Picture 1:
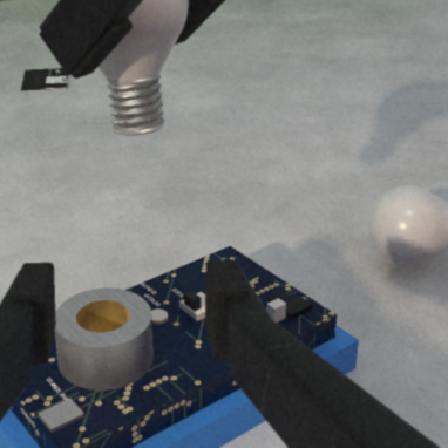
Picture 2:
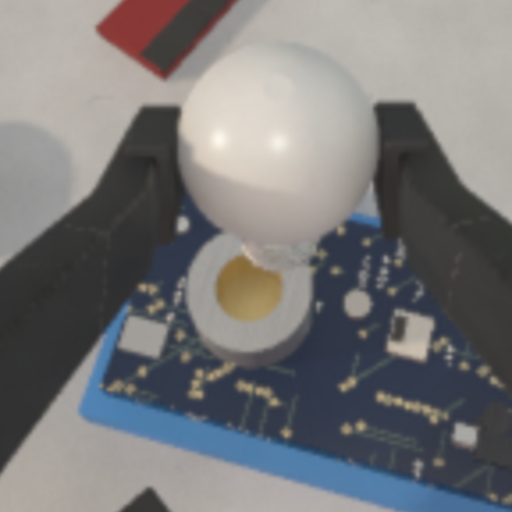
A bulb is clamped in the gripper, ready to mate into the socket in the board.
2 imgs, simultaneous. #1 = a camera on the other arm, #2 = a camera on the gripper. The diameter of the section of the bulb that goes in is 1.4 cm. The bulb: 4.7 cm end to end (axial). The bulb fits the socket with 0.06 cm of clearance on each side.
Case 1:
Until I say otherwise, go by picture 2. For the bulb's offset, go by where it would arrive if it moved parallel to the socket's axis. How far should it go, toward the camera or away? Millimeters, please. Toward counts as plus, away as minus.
-10 mm
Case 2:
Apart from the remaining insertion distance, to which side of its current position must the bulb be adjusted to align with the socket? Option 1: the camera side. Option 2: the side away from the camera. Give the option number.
2
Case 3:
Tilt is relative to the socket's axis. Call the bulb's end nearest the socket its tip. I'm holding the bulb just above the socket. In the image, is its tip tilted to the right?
No
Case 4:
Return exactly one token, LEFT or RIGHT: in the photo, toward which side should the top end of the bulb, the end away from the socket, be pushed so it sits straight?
LEFT
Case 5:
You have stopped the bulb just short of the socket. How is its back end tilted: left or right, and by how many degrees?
Right, 4°
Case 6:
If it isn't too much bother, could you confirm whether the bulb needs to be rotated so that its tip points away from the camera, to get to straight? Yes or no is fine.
Yes
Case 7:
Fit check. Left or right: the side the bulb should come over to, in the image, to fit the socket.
Left
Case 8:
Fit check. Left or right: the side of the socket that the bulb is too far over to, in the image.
Right
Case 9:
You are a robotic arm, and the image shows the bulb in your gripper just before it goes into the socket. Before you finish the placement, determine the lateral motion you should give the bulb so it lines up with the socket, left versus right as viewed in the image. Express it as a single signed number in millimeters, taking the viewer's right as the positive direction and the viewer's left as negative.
-8 mm
